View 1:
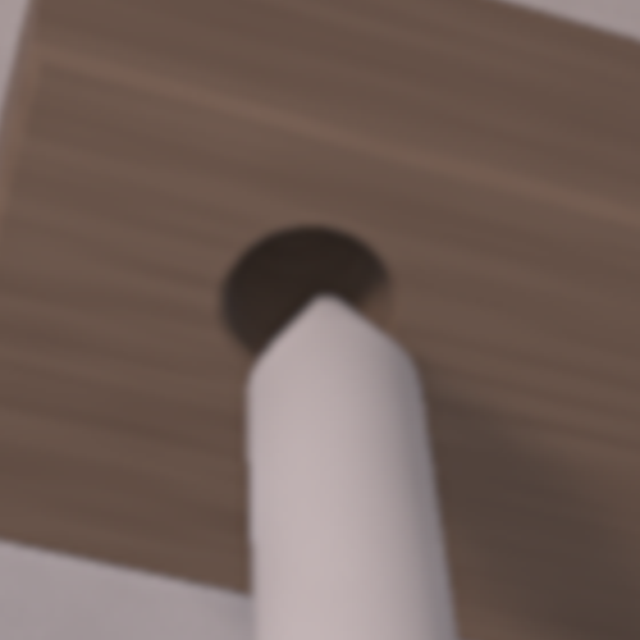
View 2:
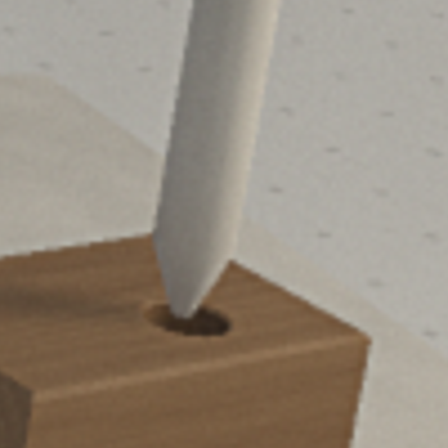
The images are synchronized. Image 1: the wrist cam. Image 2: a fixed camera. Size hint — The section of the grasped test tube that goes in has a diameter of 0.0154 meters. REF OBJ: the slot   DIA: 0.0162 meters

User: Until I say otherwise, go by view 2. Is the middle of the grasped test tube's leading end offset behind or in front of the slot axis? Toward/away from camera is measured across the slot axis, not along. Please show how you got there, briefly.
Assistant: View 2: tip at (181, 312), slot at (186, 317)
View 1: tip at (327, 316), slot at (309, 305)
Let g be the gap along the axis, d the offset away from view 2's camera, and s the offset to the right in view 2
s ≈ -1.1 mm
In view 2 it looks 0.7 mm out along the axis: 0.93 g + 0.36 d = 0.7
In view 1 it looks 1.6 mm across the axis (right is positive): -0.92 d - 0.39 s = 1.6
Solving: g = 1.2 mm, d = -1.3 mm
Answer: In front
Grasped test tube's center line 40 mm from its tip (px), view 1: (350, 580)
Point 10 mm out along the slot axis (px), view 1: (313, 362)
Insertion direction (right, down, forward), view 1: [-0.06, -0.62, 0.78]
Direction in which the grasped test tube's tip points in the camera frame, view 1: [-0.06, -0.62, 0.78]
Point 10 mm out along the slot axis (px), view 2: (195, 267)
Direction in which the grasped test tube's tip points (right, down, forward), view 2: [-0.13, 0.95, 0.27]
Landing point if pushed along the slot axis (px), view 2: (180, 319)
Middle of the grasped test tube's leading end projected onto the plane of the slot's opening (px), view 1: (326, 309)
